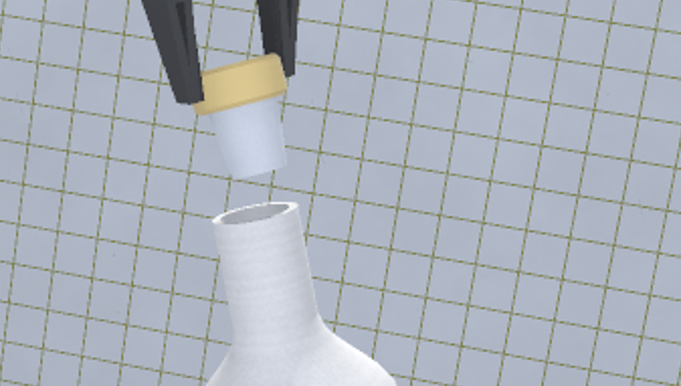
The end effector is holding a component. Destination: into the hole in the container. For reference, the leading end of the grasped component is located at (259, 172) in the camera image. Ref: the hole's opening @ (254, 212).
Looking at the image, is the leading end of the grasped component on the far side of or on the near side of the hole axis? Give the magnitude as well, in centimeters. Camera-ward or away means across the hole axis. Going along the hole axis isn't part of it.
Can't tell exactly from this view: somewhere between 0.60 cm to the near side and 0.40 cm to the far side. I'd look again from closer, or from another side.

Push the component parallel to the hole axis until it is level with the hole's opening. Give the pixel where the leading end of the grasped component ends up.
(266, 208)

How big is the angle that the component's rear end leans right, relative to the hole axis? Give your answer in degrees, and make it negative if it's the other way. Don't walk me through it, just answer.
-4

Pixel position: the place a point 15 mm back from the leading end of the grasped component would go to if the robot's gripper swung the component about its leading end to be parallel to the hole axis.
(246, 104)

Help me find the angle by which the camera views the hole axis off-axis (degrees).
79

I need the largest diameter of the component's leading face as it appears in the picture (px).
57

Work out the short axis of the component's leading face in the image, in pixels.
3

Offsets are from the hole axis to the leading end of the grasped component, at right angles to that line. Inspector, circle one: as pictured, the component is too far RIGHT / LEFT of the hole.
Right

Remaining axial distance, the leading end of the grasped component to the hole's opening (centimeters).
0.83 cm

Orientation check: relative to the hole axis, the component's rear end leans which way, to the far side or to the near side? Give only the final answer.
Far side

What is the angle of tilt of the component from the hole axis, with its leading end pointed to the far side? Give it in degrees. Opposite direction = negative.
-6

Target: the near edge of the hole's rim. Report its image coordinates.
(255, 219)

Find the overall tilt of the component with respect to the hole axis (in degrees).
7
